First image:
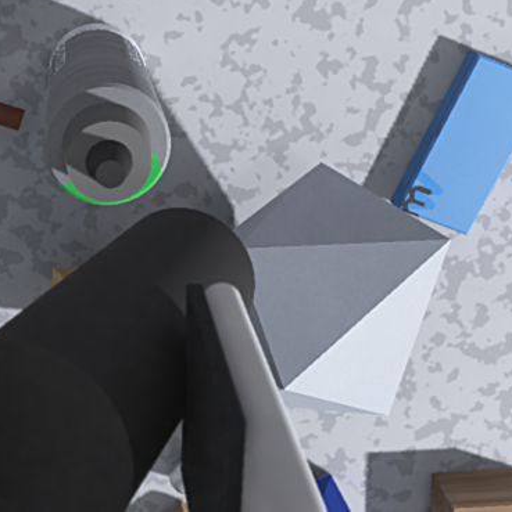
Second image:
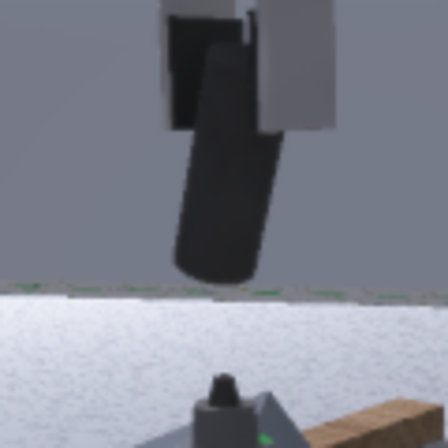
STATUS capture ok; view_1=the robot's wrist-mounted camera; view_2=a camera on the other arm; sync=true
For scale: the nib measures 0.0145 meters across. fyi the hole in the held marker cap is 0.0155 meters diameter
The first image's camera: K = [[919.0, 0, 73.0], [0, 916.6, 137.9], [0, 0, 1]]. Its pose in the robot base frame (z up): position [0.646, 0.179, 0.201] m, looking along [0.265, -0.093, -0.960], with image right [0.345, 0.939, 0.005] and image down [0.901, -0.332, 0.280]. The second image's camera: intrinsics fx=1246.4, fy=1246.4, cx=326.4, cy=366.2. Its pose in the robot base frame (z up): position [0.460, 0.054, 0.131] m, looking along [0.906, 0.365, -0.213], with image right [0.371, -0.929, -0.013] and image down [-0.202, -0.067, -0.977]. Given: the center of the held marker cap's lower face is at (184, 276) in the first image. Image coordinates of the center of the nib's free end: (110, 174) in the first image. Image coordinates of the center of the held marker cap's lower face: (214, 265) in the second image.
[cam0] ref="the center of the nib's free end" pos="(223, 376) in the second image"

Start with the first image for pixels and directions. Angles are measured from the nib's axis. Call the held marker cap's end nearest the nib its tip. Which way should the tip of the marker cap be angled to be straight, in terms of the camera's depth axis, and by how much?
Toward the camera, 11°
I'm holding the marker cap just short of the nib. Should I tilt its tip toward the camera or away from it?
Toward the camera.
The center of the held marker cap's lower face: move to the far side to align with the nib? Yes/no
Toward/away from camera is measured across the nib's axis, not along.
no
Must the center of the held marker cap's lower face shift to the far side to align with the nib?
no
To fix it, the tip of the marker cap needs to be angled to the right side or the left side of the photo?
It needs to be angled to the left side.
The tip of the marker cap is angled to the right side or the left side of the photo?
It is angled to the right side.
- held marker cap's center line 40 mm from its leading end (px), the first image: (56, 416)
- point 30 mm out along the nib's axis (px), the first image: (122, 257)
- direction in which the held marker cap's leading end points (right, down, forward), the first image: [0.38, -0.16, 0.91]
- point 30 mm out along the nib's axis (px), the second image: (219, 233)
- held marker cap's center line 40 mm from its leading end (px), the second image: (247, 88)
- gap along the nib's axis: 22.1 mm
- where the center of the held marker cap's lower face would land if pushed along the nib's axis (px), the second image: (217, 366)
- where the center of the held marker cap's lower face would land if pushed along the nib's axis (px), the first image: (166, 213)
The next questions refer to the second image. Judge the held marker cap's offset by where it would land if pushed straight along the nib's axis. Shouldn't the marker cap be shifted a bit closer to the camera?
Yes
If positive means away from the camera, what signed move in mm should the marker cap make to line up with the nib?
-10.2 mm
